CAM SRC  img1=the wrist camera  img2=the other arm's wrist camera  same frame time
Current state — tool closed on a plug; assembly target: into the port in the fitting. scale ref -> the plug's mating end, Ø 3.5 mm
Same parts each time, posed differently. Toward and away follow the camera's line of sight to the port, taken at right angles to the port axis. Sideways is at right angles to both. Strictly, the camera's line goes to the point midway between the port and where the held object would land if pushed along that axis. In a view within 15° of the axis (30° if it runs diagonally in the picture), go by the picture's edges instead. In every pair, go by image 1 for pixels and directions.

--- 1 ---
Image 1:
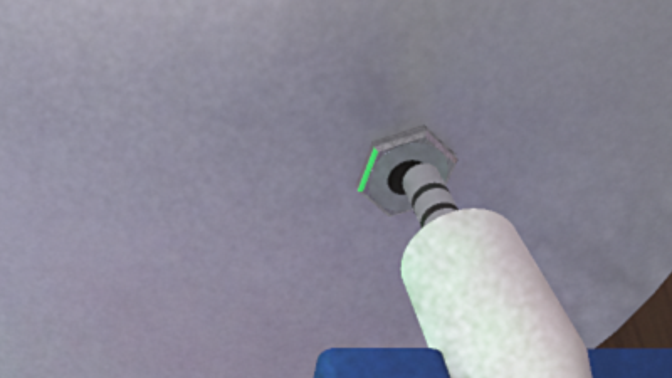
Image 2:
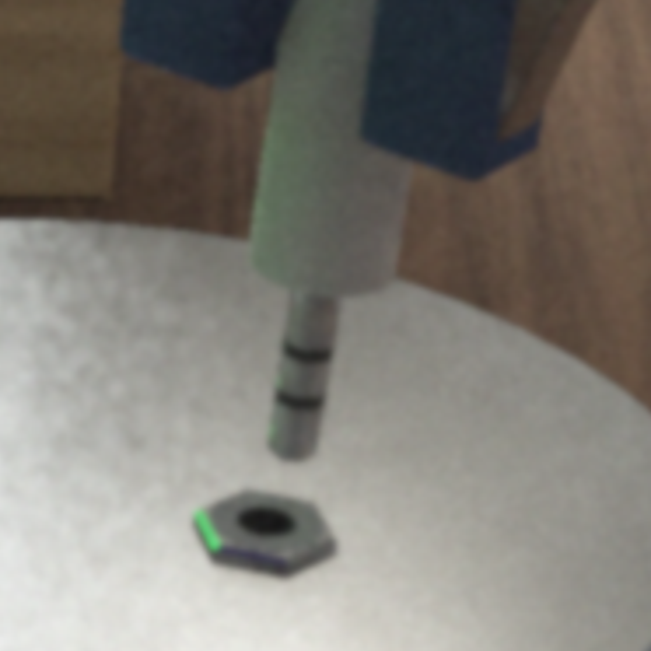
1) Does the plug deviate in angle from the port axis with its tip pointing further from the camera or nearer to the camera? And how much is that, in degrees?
3° further

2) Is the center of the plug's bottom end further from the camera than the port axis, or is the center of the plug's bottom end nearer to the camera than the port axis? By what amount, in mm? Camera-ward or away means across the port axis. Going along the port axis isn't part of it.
2.4 mm nearer

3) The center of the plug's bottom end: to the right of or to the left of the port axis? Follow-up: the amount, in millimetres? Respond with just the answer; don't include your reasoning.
1.0 mm right
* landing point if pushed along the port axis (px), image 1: [410, 155]

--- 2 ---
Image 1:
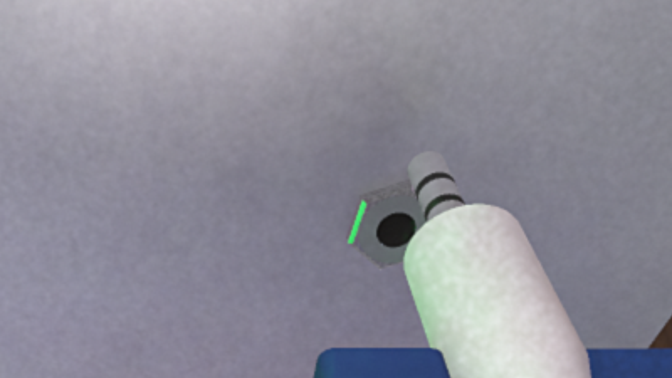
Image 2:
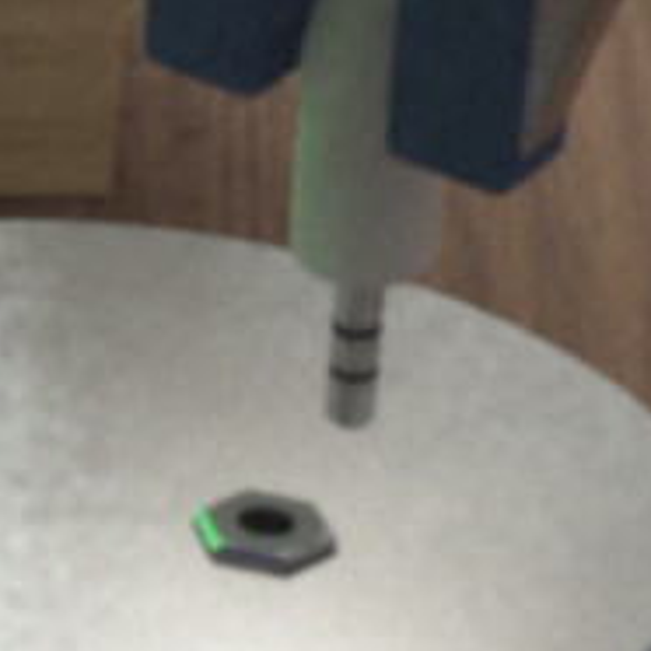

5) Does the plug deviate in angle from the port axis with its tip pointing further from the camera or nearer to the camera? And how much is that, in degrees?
7° nearer

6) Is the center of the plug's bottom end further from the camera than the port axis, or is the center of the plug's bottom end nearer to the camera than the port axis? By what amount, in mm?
7.7 mm nearer

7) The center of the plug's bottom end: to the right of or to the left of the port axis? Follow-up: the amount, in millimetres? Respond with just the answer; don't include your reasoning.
5.2 mm right
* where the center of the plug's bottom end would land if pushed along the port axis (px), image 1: [414, 146]

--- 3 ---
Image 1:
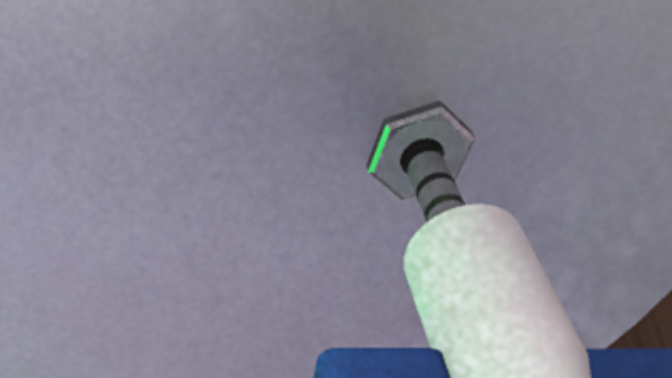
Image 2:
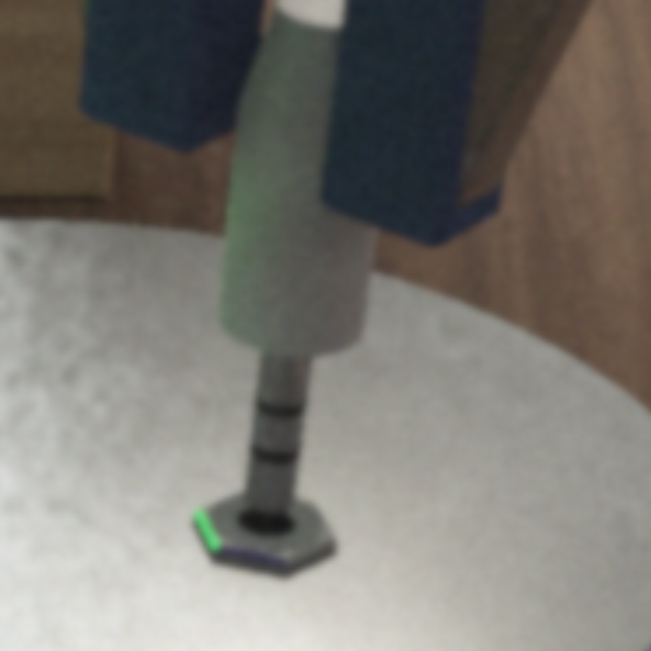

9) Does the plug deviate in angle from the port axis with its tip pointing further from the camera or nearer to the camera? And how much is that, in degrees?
0°

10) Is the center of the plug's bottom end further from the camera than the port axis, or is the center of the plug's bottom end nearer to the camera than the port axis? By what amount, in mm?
0.0 mm

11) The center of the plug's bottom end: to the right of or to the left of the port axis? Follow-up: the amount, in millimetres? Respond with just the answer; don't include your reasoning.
0.0 mm
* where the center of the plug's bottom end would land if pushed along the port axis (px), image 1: [421, 157]
